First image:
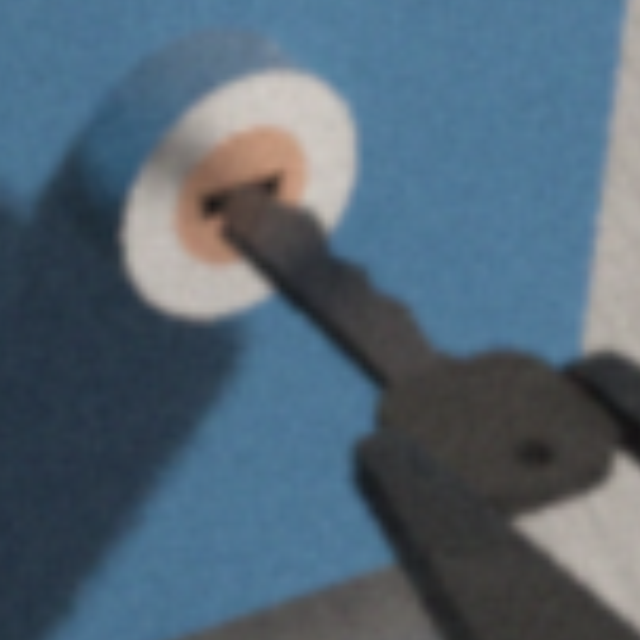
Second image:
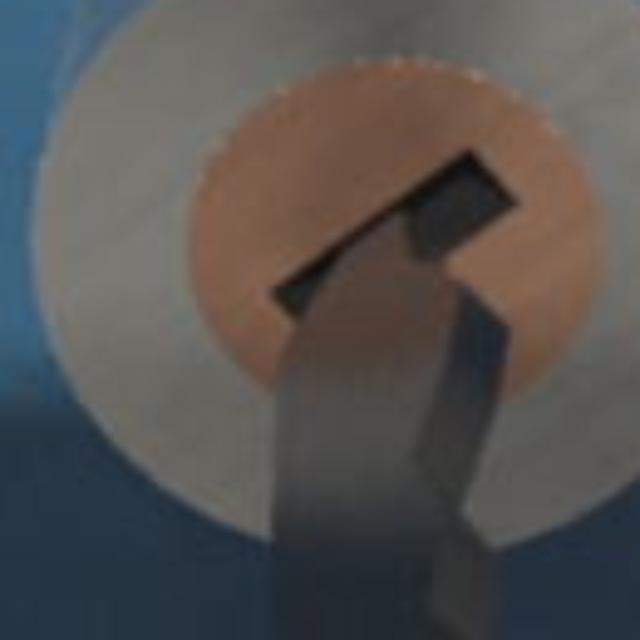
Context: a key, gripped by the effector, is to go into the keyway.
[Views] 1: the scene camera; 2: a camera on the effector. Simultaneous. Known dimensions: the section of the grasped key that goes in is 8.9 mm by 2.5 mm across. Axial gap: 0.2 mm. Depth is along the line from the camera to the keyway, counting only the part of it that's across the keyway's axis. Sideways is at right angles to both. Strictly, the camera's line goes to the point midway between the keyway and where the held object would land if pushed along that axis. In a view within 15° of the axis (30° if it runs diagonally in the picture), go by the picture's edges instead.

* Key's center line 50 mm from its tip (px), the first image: [549, 486]
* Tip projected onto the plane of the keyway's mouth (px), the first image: [241, 197]
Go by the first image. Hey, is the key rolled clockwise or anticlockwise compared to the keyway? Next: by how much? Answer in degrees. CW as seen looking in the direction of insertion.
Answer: Anticlockwise, 2 degrees
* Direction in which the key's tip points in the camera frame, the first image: [-0.50, -0.60, 0.62]
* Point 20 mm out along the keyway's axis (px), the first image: [361, 298]
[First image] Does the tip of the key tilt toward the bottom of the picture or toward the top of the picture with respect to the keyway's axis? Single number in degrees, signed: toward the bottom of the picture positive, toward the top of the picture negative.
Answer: -2
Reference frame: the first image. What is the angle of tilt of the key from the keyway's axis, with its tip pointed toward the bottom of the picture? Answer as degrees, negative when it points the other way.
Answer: -2
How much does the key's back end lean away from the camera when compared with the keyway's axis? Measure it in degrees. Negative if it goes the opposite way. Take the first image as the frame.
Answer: 1
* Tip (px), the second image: [396, 252]
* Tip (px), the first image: [243, 198]
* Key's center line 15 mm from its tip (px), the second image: [403, 555]
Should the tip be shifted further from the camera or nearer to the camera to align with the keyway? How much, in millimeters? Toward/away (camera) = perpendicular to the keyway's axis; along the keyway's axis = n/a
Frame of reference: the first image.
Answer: Nearer, 0.1 mm
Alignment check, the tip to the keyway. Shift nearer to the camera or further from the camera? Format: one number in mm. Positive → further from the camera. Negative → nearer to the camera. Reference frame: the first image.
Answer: -0.1
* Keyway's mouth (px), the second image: [393, 247]
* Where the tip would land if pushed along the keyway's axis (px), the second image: [396, 249]
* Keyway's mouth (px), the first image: [241, 196]
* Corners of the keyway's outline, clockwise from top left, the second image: [266, 291], [469, 144], [522, 203], [319, 348]
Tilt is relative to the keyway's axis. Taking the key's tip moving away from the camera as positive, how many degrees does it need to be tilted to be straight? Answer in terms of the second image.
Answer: 2°
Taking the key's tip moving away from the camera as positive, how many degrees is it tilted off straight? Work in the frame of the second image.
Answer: -2°
